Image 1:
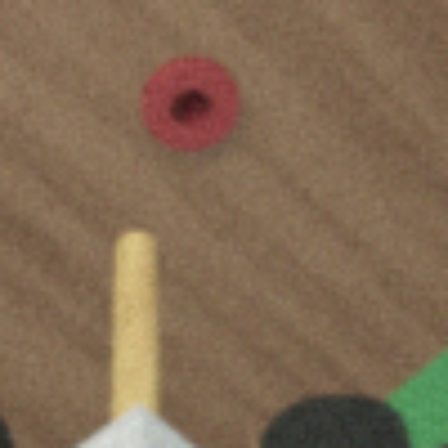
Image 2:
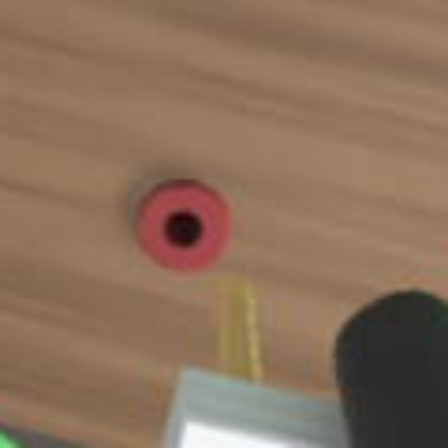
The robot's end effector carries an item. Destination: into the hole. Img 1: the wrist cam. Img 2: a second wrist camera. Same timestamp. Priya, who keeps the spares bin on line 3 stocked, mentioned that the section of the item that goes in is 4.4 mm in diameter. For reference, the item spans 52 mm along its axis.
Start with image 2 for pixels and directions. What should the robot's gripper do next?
Swing the item's tail end 4 deg left and 3 deg away from the camera, pivoting on its leading end. Shift the item 7.2 mm left and 7.2 mm away from the camera. Then slide it straight in.
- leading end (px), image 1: (136, 250)
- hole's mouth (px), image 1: (192, 108)
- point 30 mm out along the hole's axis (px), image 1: (226, 226)
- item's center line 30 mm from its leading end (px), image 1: (135, 420)
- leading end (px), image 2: (231, 291)
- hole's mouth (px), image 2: (182, 229)
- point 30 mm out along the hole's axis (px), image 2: (163, 327)
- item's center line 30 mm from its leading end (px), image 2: (240, 405)
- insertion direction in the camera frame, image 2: [0.08, -0.25, 0.96]
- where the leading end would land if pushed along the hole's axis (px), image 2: (243, 188)
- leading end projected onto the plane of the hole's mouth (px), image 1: (113, 117)
